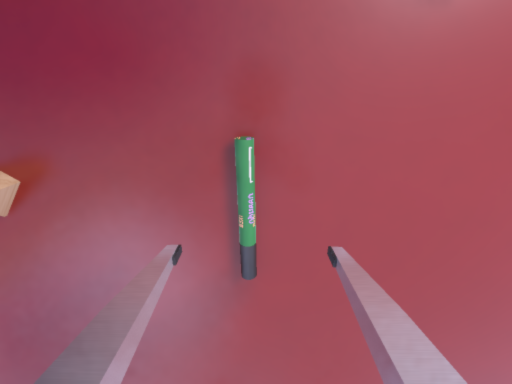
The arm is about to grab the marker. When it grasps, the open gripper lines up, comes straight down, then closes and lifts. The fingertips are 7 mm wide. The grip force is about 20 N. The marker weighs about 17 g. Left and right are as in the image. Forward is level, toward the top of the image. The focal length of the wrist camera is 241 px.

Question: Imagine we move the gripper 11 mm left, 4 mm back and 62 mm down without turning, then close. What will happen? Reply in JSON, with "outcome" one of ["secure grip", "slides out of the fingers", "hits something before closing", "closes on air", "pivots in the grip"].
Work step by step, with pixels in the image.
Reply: Open fingertips: (189, 212) and (297, 213)
Their height above the table: 5 mm
Way in: clear.
The fingers overlap it by 11 mm from their tips.
Width at the pads: 15 mm
Once gripped, the pads press on it head-on.
Weight: about 17 g
Center of mass: (246, 214), 0 mm horizontally from the middle of where it's gripped
The pads can hold that.
Answer: {"outcome": "secure grip"}
